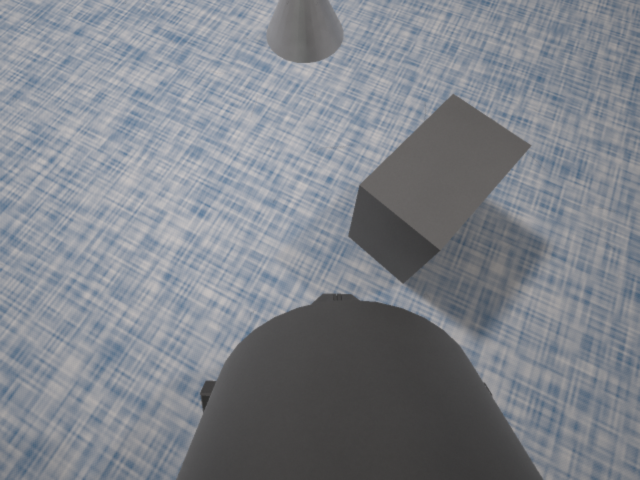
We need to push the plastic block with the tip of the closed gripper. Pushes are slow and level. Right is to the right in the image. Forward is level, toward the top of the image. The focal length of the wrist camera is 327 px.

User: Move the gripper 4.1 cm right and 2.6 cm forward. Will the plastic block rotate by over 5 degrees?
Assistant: Yes

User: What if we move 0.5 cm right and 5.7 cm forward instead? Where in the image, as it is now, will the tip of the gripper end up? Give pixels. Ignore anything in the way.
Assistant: [343, 196]
